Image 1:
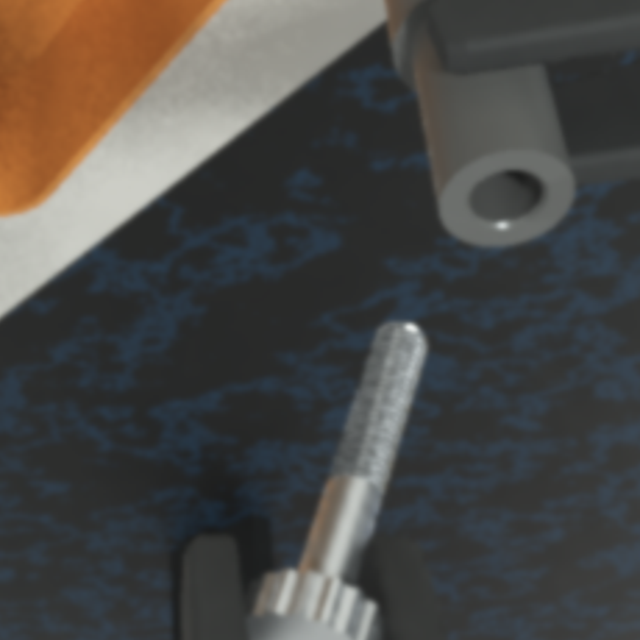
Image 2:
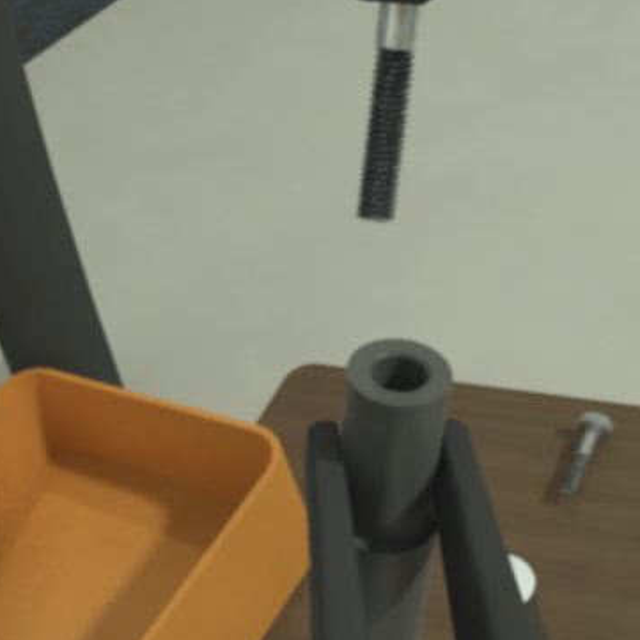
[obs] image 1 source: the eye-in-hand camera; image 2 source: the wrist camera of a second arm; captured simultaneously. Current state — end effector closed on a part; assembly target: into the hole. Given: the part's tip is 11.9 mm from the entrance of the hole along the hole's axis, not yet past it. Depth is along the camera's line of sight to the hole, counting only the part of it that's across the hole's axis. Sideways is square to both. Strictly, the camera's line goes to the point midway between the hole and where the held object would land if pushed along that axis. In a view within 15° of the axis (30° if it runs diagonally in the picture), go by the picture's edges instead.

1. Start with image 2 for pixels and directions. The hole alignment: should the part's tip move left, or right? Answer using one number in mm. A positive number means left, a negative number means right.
-4.0
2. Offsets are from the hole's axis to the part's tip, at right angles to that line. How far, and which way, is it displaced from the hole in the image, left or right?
4.0 mm left
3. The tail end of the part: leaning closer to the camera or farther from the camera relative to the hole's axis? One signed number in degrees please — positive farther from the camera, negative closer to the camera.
18
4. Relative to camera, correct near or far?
Near
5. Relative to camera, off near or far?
Far
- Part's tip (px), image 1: [401, 340]
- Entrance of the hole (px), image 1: [506, 199]
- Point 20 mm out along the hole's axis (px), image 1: [548, 391]
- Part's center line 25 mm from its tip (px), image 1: [322, 591]
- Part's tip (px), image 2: [375, 217]
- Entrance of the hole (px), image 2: [399, 371]
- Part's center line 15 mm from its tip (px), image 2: [394, 58]
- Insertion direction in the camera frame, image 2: [0.03, 0.76, 0.65]
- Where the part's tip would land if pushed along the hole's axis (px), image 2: [365, 314]
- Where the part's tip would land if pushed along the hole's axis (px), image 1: [385, 232]
